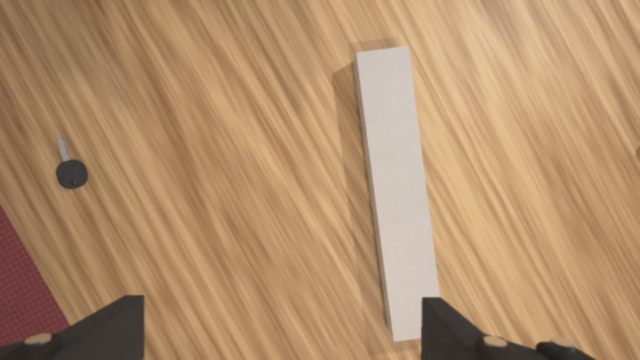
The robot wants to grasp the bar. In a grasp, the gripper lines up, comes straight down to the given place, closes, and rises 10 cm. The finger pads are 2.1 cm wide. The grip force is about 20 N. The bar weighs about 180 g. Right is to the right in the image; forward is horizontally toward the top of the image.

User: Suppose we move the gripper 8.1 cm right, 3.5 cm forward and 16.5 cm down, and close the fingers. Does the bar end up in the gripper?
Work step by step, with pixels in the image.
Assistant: Open fingertips: [347, 190] and [458, 191]
Their height above the table: 1.5 cm
Way in: clear.
The fingers overlap it by 0.6 cm from their tips.
Width at the pads: 4.4 cm
Once gripped, the pads press on it about 5° from head-on.
Weight: about 180 g
Center of mass: [397, 194], 0.3 cm horizontally from the middle of where it's gripped
The pads can hold that.
Answer: Yes.
